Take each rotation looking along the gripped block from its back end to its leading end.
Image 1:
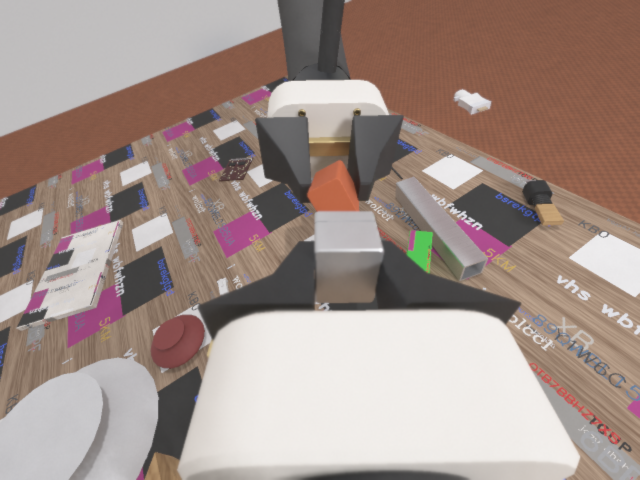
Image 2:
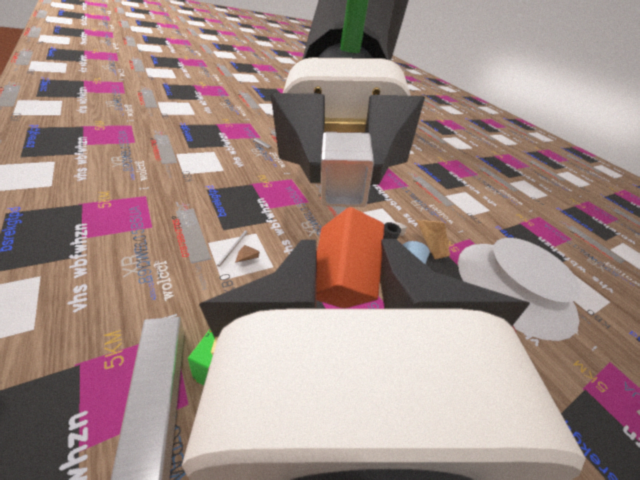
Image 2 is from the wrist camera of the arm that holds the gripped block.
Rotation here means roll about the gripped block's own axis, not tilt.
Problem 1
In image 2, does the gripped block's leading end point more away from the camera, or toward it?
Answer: Away
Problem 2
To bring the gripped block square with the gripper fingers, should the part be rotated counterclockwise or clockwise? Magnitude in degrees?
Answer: Counterclockwise, 29°
